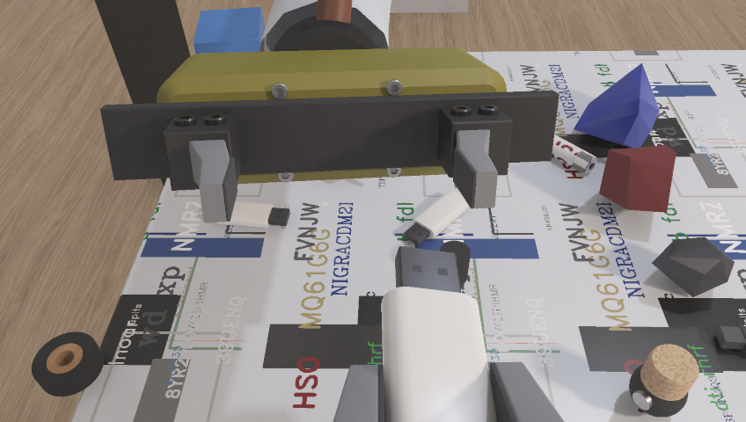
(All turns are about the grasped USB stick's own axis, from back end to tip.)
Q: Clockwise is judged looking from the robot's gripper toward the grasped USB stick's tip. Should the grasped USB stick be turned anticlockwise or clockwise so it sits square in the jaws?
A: anticlockwise
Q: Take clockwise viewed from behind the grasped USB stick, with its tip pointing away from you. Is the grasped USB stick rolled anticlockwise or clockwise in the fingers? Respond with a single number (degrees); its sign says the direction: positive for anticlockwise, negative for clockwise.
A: -12
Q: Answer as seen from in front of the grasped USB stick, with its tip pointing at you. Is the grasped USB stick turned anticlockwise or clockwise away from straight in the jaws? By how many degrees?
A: anticlockwise, 12°
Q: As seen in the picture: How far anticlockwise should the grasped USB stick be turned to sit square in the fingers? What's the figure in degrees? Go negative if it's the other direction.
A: 12
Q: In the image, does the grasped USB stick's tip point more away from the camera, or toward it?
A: away
